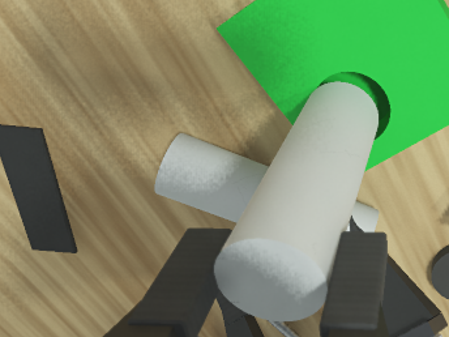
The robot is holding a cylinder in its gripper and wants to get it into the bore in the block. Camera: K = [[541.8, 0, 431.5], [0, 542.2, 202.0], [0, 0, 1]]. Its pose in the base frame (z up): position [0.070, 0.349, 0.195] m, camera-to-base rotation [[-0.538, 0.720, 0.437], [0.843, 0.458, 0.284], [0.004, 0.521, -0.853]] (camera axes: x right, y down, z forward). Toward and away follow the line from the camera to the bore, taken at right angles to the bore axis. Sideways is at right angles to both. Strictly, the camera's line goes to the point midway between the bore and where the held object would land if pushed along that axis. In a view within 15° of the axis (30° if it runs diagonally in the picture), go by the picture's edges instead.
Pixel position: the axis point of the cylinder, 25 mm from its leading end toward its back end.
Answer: (326, 154)
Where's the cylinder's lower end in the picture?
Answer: (342, 116)
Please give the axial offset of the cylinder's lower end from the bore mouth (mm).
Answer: 1.3
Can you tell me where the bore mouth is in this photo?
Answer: (351, 110)
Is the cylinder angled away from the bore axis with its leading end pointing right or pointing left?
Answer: right
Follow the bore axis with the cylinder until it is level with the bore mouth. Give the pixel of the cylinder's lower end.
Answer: (342, 114)
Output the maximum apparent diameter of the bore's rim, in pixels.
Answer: 80
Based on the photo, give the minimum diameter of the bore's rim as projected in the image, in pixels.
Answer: 72
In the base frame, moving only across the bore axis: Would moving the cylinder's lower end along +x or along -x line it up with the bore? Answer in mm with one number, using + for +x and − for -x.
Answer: -3.0
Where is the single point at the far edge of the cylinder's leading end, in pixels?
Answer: (332, 145)
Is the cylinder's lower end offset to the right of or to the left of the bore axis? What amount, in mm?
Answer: 2.2 mm left
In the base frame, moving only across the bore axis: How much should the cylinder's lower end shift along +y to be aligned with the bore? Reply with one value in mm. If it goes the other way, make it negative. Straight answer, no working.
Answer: 1.6
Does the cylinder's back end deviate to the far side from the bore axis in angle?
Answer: yes
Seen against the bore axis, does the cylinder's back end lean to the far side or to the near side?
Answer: far side
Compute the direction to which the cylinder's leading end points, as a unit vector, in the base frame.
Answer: [-0.10, 0.01, -1.00]
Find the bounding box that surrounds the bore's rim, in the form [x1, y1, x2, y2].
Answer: [311, 71, 390, 145]
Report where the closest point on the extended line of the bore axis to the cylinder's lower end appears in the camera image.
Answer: (350, 111)
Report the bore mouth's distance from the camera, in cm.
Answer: 18.7 cm
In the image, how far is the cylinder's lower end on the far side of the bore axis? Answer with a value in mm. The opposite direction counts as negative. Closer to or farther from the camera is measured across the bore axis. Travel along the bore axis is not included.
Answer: 2.7
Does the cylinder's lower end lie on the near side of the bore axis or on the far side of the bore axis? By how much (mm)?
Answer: 2.7 mm to the far side
